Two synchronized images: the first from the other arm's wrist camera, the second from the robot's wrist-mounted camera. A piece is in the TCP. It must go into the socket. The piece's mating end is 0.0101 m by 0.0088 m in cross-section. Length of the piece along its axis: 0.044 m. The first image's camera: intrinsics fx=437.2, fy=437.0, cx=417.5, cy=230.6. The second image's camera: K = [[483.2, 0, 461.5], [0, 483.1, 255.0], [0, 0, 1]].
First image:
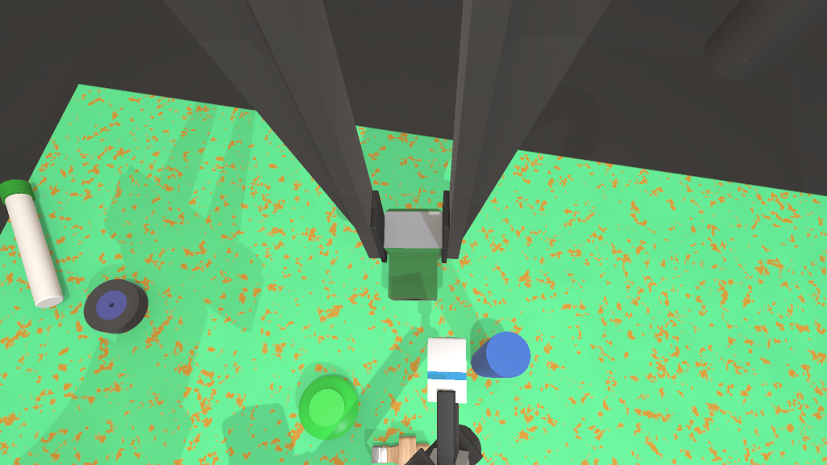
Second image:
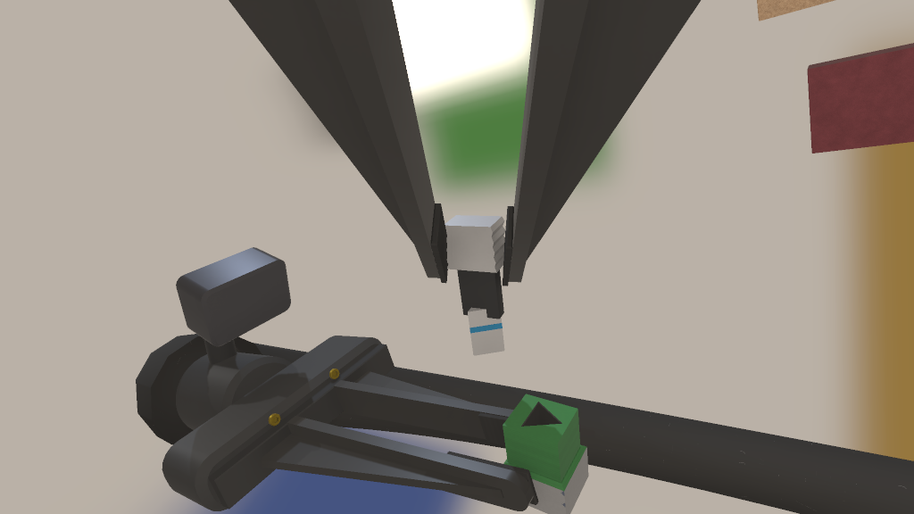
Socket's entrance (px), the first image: (413, 299)
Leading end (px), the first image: (448, 337)
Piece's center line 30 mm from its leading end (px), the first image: (448, 457)
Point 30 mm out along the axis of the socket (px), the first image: (412, 395)
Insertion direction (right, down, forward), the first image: [0.01, -0.98, 0.21]
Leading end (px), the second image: (487, 348)
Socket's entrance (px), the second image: (540, 416)
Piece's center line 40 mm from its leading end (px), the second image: (473, 233)
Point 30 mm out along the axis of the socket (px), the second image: (531, 328)
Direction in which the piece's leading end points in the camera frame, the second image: [0.12, 0.92, 0.38]
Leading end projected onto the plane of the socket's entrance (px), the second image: (491, 378)
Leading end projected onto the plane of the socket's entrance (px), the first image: (447, 294)
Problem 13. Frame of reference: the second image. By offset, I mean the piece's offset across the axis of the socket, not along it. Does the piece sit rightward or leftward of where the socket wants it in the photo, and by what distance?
Leftward, 14 mm
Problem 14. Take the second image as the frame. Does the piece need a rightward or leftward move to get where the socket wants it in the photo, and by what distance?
Rightward, 14 mm
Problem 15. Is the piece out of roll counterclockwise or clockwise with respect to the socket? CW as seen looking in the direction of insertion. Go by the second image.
Counterclockwise
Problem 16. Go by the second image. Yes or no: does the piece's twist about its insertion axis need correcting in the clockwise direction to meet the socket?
Yes
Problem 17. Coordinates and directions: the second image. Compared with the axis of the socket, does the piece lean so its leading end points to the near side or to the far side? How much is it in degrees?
Far side, 1°
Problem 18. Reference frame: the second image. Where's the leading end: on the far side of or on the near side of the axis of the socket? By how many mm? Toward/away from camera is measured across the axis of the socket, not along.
Far side, 21 mm
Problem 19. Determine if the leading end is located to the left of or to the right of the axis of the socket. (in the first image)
Right
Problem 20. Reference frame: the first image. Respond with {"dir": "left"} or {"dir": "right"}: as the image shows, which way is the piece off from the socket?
{"dir": "right"}
